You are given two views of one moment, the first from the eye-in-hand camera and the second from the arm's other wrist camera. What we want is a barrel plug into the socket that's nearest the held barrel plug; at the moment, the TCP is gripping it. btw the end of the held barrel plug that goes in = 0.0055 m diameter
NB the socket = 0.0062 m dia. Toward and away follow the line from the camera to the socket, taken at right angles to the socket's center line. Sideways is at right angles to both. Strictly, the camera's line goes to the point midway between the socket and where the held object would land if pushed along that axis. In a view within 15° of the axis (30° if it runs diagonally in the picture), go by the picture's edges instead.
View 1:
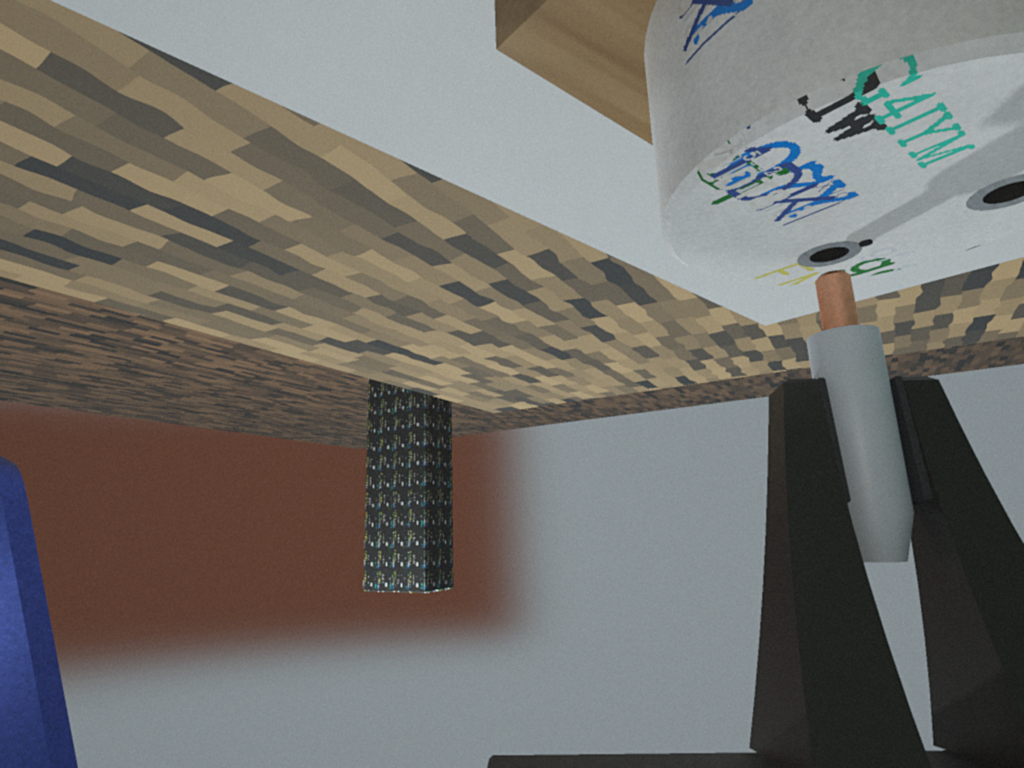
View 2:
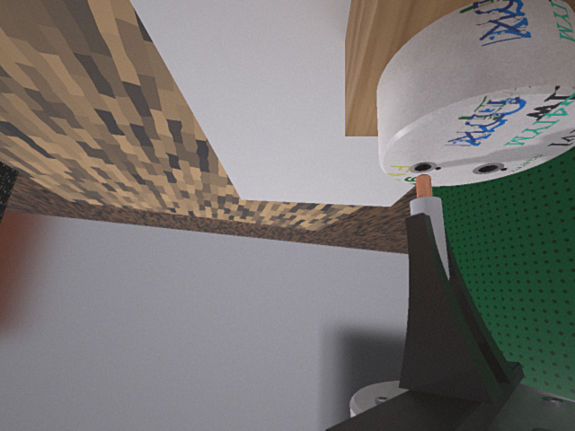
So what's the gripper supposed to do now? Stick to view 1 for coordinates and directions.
It's lined up and straight, so slide it straight in.
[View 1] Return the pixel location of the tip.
[831, 274]
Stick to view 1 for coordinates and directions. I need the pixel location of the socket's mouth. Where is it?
[829, 254]
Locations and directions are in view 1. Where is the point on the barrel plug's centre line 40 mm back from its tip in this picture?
[872, 512]
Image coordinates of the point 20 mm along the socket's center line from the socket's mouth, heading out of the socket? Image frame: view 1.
[847, 366]
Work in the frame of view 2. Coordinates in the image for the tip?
[422, 176]
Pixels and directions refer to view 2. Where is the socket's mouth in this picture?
[422, 167]
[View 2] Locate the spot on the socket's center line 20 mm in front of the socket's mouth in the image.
[426, 214]
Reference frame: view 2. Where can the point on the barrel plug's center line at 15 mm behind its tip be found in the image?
[426, 211]
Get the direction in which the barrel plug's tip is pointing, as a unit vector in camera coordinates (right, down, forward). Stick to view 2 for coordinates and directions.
[0.06, -0.96, 0.26]
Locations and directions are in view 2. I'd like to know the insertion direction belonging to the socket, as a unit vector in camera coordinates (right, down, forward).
[0.06, -0.96, 0.26]
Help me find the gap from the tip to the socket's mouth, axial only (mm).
3.6 mm
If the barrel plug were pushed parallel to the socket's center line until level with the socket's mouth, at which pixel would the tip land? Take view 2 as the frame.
[422, 168]
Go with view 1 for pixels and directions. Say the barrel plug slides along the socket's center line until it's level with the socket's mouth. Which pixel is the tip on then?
[828, 255]
